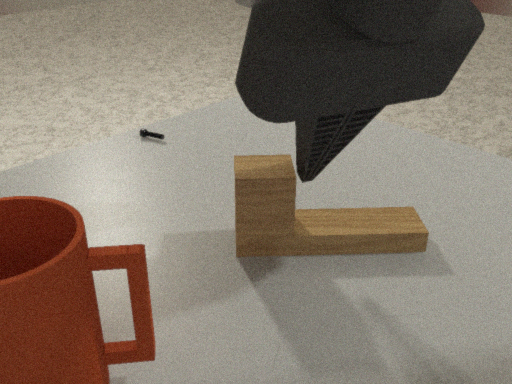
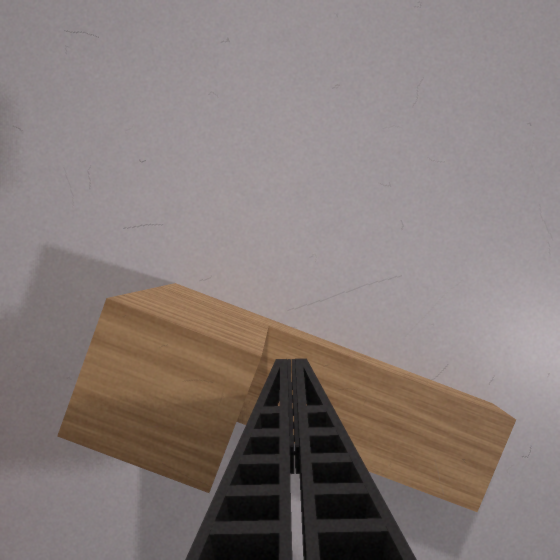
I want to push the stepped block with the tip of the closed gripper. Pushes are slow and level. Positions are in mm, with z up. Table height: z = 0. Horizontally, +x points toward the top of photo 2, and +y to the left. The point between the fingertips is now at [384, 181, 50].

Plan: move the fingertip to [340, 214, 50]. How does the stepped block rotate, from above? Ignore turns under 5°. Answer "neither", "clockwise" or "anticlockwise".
neither

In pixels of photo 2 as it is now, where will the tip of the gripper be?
[188, 510]

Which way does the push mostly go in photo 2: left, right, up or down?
down

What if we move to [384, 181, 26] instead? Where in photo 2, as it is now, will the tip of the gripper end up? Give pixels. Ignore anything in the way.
[290, 353]

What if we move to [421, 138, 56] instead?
[441, 253]

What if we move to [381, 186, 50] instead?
[276, 381]

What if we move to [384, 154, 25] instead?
[362, 353]
